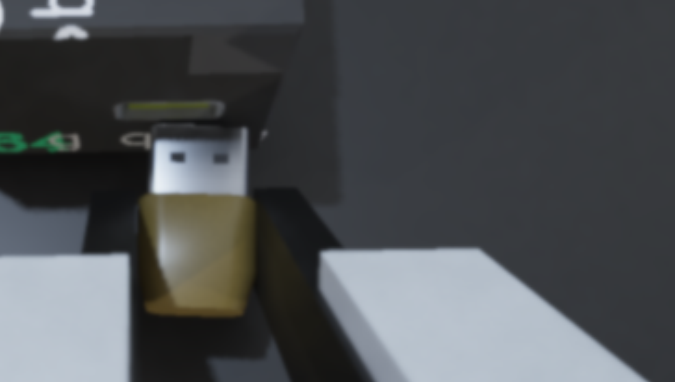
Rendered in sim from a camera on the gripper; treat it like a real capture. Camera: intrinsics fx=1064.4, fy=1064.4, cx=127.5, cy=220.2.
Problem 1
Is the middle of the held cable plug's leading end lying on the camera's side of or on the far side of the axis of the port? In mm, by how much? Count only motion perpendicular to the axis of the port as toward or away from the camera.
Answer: 6 mm to the far side

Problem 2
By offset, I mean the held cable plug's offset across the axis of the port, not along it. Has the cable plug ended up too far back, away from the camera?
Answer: Yes

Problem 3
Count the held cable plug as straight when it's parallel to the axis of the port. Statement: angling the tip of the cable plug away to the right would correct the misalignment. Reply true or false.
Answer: false

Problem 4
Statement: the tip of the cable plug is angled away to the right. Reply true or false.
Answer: true

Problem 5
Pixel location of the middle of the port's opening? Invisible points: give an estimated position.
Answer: [169, 110]

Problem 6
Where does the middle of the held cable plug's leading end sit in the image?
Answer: [199, 131]

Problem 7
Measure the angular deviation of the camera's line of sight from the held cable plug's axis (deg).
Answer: 70.8

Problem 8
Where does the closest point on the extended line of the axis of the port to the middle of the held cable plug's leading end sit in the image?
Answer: [169, 120]

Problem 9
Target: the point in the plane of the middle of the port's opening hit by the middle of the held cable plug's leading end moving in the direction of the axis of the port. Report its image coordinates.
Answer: [198, 122]

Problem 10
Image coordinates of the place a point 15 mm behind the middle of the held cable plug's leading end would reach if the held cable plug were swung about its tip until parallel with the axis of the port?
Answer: [202, 221]

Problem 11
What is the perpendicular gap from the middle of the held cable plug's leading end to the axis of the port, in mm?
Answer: 7

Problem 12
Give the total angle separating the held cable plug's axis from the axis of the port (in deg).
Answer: 3.0
